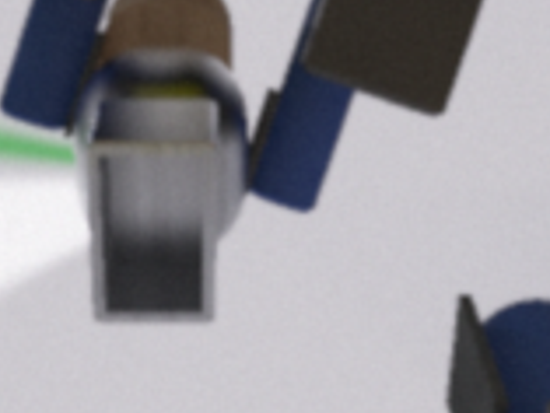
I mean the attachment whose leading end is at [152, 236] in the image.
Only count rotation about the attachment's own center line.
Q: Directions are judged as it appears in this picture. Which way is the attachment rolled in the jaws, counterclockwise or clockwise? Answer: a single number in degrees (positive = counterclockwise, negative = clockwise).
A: 19
